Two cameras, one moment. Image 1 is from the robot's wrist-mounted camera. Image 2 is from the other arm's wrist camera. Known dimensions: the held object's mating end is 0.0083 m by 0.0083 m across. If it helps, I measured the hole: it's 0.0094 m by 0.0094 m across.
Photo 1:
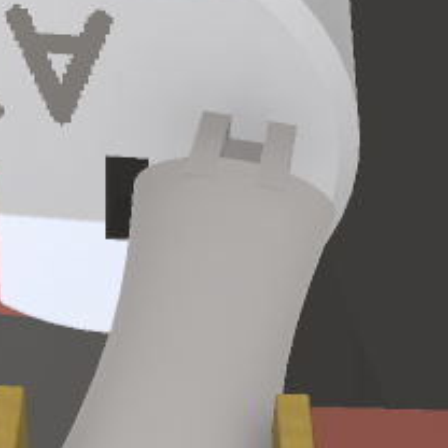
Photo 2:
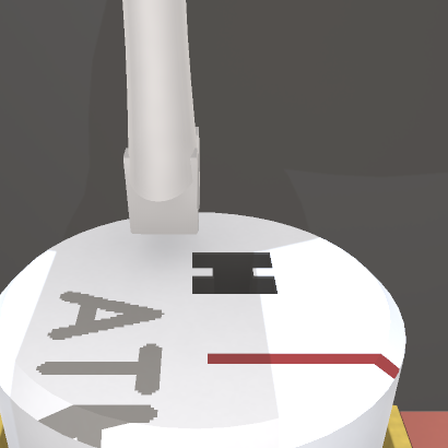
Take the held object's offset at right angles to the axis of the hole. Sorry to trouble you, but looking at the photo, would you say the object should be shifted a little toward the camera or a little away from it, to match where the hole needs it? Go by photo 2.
toward
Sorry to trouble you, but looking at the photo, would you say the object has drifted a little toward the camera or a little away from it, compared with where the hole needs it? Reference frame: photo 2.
away
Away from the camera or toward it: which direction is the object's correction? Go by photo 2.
Toward the camera.
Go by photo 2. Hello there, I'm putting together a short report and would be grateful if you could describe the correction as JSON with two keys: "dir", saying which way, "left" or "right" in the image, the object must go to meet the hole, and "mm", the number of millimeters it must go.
{"dir": "right", "mm": 8.3}
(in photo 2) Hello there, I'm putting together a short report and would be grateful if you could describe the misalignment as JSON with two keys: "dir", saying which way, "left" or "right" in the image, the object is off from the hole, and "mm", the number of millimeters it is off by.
{"dir": "left", "mm": 8.3}
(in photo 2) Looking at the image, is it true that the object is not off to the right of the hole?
Yes
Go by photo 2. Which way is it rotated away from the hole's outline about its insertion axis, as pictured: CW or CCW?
CW
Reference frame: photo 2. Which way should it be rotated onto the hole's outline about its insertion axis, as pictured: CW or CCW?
CCW
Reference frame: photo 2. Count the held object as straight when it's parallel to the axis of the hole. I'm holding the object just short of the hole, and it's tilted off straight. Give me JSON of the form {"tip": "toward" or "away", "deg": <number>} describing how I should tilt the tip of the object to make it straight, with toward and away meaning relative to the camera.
{"tip": "toward", "deg": 6}
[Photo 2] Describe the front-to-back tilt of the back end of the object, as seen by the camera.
Leaning toward the camera
